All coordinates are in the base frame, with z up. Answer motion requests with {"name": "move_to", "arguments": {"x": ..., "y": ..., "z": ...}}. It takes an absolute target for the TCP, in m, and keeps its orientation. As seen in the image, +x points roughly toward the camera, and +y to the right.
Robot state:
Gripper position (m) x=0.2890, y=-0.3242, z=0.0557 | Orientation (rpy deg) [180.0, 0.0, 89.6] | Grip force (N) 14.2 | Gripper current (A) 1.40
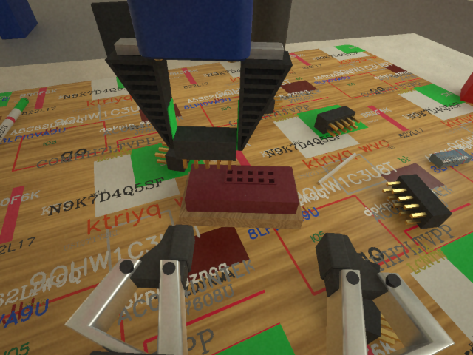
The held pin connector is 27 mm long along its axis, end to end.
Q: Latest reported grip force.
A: 14.2 N

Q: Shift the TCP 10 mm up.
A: {"name": "move_to", "arguments": {"x": 0.2890, "y": -0.3242, "z": 0.0657}}
